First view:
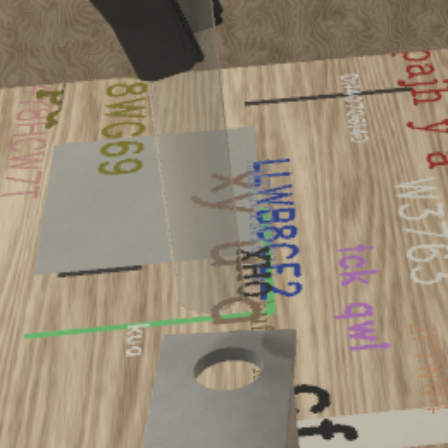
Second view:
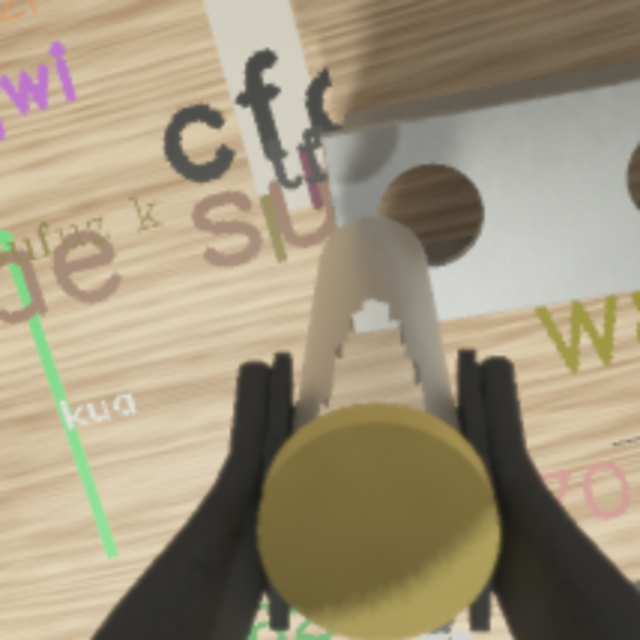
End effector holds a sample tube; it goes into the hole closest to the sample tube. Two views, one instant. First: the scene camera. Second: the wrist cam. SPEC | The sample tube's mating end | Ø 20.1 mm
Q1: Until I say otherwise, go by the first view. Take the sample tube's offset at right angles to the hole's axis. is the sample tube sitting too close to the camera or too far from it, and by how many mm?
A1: too far from the camera, 12.9 mm
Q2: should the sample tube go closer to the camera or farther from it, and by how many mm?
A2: closer to the camera, 12.9 mm
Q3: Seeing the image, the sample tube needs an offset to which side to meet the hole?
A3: The right
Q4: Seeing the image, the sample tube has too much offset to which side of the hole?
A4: The left
